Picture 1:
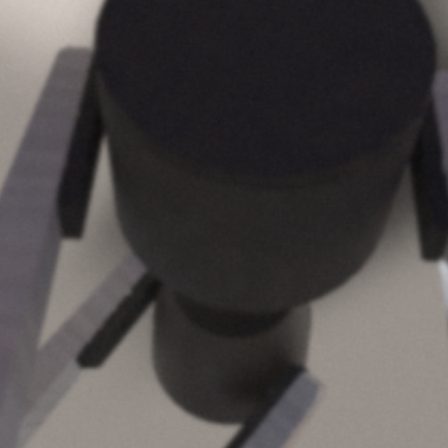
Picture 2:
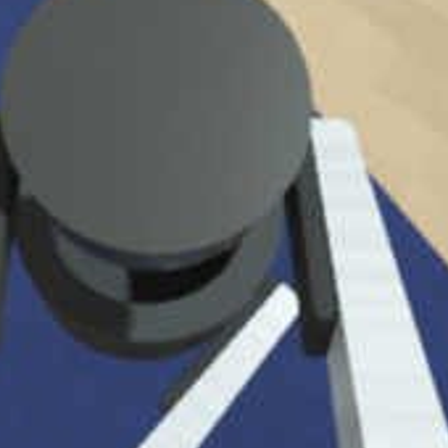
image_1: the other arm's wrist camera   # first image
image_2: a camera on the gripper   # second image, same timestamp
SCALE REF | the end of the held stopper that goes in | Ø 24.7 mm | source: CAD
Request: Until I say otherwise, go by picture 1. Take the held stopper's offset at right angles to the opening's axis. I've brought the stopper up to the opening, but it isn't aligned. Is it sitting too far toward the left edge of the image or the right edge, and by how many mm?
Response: The left edge, 1.0 mm
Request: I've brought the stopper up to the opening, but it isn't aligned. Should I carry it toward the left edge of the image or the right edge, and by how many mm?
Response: The right edge, 1.0 mm
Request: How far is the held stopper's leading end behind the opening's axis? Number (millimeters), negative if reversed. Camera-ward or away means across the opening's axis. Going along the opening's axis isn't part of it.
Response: -1.7
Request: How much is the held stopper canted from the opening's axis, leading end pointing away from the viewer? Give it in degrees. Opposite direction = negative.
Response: -0.1
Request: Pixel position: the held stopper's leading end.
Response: (236, 276)
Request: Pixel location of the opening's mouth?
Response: (252, 184)
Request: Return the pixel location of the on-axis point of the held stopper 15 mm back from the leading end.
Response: (232, 321)
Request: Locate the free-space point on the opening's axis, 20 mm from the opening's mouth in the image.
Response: (244, 261)
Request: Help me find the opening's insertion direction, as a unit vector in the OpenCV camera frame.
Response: [0.06, -0.63, -0.77]
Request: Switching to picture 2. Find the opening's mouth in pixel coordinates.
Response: (147, 202)
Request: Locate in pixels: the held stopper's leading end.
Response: (149, 173)
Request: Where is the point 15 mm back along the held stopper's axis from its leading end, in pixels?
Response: (153, 131)
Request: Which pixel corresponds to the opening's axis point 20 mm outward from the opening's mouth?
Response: (152, 159)
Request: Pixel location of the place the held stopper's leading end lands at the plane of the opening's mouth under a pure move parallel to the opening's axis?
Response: (144, 218)
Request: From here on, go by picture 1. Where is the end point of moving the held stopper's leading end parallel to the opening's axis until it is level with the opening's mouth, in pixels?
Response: (243, 195)
